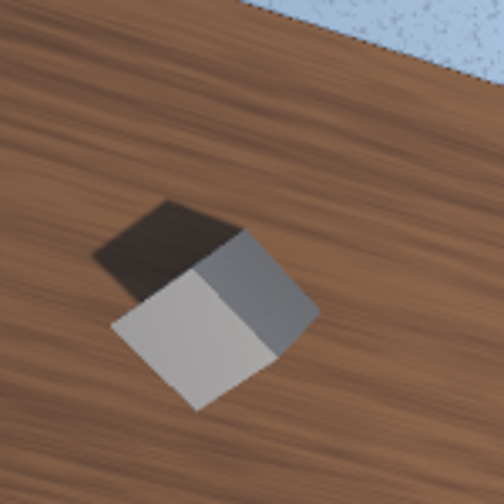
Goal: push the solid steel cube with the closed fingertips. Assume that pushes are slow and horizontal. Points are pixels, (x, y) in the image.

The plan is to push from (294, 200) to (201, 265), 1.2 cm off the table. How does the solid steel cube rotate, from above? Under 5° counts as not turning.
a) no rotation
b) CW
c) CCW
c
